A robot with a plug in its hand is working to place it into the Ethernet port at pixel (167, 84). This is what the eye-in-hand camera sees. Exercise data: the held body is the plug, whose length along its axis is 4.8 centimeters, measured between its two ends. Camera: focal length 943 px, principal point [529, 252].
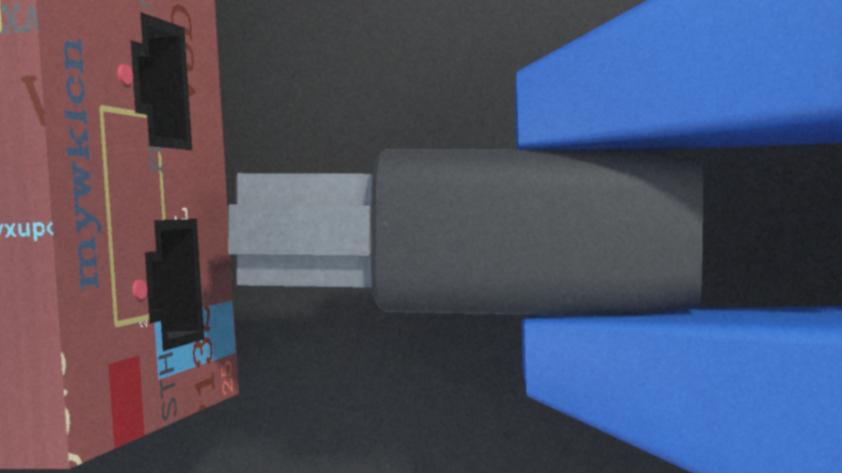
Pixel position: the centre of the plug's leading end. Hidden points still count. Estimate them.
[247, 229]

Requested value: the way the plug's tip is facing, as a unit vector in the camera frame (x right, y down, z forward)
[-1.00, -0.01, 0.09]

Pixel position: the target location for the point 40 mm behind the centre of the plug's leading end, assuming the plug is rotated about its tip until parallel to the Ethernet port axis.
[621, 212]

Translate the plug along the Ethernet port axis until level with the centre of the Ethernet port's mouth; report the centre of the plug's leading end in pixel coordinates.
[164, 233]

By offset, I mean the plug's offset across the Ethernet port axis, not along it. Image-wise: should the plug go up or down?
Up

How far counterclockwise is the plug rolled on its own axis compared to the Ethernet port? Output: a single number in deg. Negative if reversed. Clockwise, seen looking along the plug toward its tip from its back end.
-2

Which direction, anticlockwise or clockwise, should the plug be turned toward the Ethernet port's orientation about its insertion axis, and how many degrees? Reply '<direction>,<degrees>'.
anticlockwise,2

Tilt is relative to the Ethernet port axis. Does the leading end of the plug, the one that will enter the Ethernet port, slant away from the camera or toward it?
toward

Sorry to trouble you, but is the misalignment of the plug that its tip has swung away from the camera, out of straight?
No

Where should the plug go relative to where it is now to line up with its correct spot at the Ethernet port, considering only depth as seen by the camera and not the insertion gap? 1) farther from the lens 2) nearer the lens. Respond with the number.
1

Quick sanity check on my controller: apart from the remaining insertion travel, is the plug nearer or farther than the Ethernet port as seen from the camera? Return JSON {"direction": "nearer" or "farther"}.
{"direction": "nearer"}
